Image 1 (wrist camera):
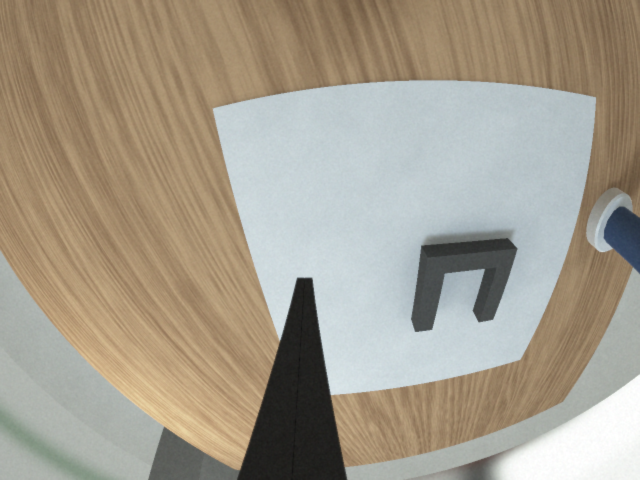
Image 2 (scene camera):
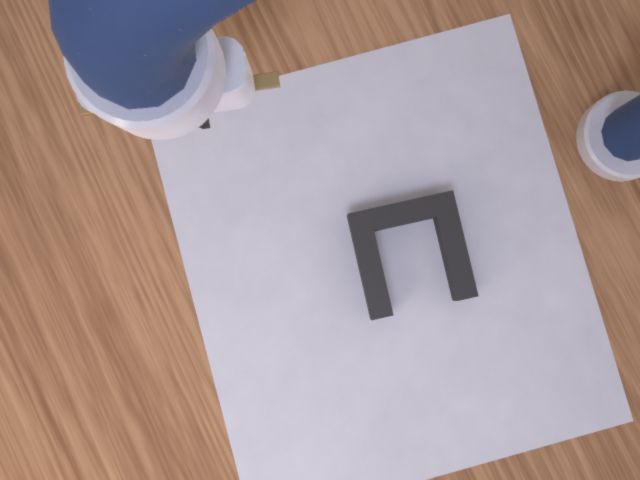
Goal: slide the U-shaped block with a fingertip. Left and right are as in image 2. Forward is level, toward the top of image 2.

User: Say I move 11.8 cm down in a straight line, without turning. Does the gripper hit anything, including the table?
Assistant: No
